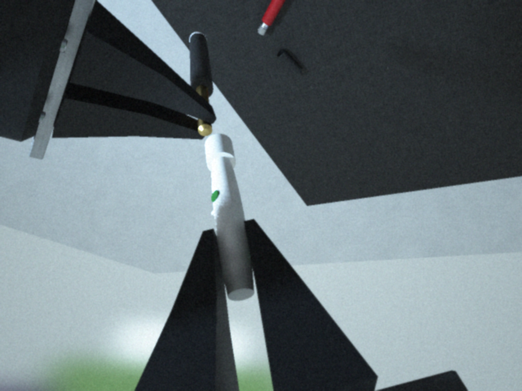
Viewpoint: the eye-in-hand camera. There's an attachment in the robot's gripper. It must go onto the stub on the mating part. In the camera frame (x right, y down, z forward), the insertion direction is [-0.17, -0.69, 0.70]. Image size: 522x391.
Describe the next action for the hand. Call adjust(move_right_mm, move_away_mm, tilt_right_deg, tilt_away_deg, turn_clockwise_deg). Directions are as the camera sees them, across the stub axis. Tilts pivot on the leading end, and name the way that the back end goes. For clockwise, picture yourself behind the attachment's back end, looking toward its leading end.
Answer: adjust(-6.7, -6.6, -1, -3, 0)
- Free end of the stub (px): x=205, y=132
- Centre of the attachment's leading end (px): x=218, y=144
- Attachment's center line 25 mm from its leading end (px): x=223, y=174
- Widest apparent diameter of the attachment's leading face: 27 px
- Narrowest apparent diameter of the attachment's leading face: 21 px
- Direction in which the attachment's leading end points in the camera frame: [-0.18, -0.73, 0.66]
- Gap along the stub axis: 3 mm
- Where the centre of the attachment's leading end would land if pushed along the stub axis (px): x=218, y=141
